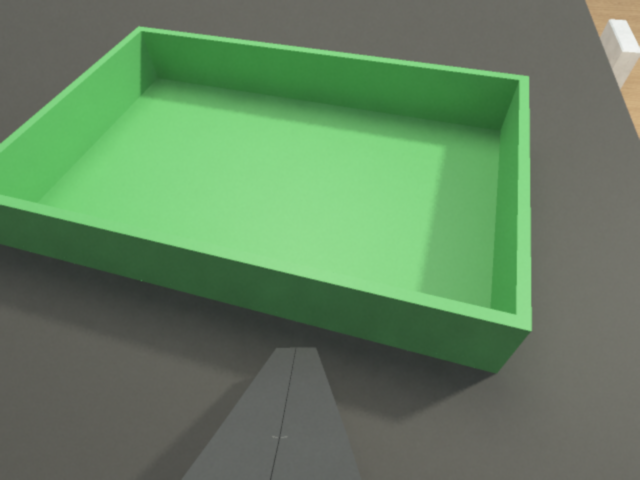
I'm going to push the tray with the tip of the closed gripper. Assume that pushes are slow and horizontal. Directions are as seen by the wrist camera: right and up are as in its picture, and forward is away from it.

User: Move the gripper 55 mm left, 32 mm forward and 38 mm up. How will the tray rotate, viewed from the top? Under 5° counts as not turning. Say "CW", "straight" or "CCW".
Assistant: CW
